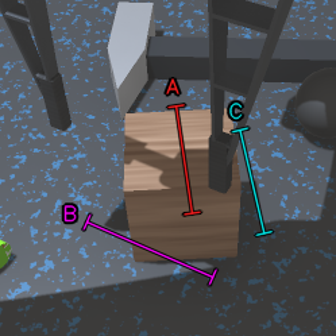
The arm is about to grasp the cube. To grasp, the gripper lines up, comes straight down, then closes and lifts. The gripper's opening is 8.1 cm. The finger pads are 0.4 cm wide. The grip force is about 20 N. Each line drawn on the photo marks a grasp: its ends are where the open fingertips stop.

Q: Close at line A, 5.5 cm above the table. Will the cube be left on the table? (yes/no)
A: no
